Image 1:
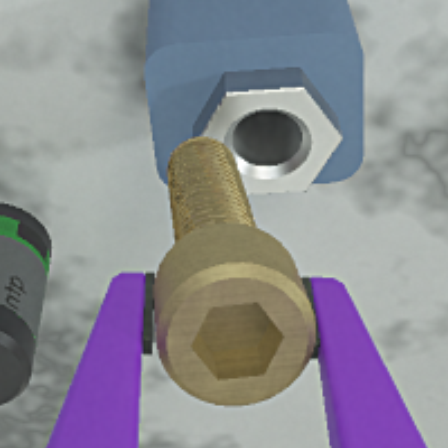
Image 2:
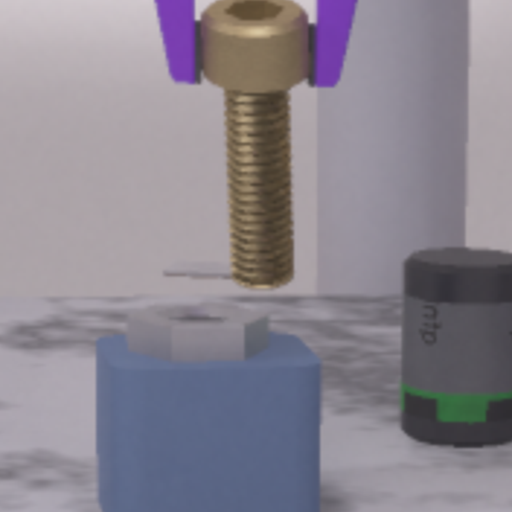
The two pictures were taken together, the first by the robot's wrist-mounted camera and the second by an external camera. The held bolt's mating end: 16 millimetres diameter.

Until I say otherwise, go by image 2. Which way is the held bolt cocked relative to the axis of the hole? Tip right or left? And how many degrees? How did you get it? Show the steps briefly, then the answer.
Tip at (262, 276)
50 mm back along its center line: (256, 87)
If it were straight, that would be at (264, 72)
The difference has a component of 7.9 px left
At about 4.24 px/mm, that's 7.9 / 4.24 = 1.9 mm
Its tail end leans asin(1.9 / 50) = 2° that way, so its tip points right
So: 2 degrees right
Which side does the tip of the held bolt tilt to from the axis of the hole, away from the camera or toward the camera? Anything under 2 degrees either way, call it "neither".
Away
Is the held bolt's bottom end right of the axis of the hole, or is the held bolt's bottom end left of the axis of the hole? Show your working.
Tip at (262, 276), hole at (198, 314)
Gap along the axis ≈ 9.5 mm
Pushed straight in, it lands at (262, 314)
Its miss has a component of 63.6 px right
Scale that way ≈ 4.11 px/mm
Offset = 63.6 / 4.11 = 15.5 mm
So: Right
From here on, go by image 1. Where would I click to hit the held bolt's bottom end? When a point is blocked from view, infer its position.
(201, 168)
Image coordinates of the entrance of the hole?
(267, 144)
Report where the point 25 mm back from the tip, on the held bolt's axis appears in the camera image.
(211, 216)
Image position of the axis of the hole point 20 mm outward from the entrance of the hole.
(274, 202)
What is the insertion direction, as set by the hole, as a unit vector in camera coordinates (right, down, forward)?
[0.02, -0.51, 0.86]
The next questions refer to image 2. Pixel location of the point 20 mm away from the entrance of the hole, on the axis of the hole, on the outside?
(198, 233)
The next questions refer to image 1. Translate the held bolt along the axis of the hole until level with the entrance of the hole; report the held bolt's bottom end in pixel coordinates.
(200, 142)
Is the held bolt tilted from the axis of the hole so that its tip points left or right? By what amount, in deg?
5 degrees left
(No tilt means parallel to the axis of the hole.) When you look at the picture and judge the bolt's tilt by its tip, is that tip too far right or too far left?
The tip is too far left.
